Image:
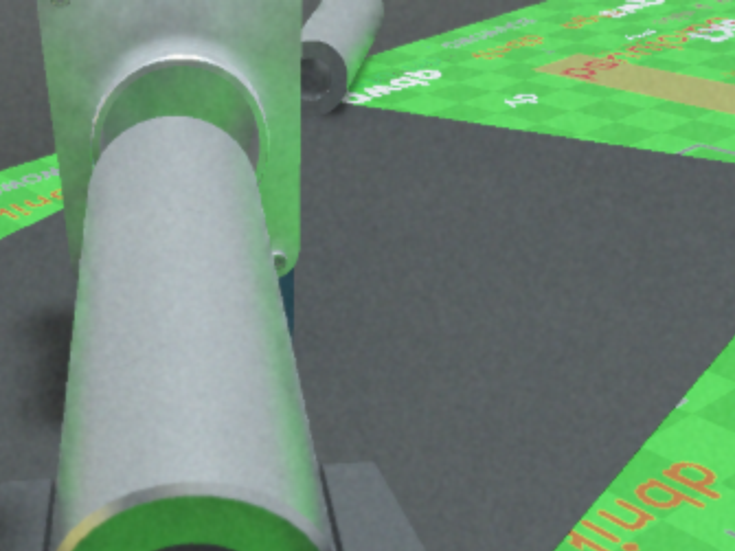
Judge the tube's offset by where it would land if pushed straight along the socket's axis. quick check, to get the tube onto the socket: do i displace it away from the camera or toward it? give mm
away from the camera, 4.6 mm

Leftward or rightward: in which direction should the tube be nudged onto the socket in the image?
Rightward

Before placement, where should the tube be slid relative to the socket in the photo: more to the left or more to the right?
It should be slid more to the right.
